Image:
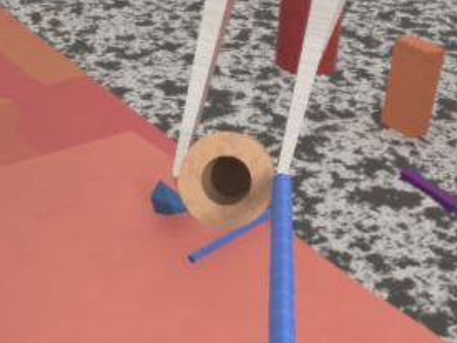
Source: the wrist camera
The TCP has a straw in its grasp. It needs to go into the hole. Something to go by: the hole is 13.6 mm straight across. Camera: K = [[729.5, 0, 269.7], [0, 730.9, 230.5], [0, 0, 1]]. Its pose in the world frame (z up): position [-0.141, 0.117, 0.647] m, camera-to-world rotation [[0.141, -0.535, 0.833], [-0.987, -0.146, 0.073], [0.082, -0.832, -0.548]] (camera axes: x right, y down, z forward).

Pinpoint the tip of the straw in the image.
(281, 181)
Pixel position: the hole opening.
(226, 180)
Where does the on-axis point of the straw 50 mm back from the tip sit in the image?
(281, 303)
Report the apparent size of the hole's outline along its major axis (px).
51 px
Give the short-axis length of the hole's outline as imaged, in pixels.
50 px
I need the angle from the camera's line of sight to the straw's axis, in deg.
30°
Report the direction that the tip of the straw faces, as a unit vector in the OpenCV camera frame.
[0.01, -0.55, 0.83]
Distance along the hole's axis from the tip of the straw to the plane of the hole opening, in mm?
Unclear when looking along the axis: roughly 0 to 15 mm. A look from the side would help.
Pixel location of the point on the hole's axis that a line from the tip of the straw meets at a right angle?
(225, 181)
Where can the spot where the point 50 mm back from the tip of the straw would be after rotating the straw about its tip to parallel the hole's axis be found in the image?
(284, 196)
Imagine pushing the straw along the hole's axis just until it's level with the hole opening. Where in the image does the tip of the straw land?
(281, 180)
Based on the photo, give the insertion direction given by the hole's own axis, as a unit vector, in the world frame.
[0.89, 0.09, -0.44]
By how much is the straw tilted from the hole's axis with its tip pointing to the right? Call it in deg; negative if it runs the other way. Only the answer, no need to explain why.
0
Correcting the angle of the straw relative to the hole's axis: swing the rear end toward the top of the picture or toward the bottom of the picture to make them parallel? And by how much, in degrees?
up, 26°
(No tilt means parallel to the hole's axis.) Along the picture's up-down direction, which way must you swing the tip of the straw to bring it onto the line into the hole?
Downward
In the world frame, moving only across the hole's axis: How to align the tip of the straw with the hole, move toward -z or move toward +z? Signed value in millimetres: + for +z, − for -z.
-1.2
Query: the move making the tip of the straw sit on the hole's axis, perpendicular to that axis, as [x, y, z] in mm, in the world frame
[-2.0, 14.5, -1.2]
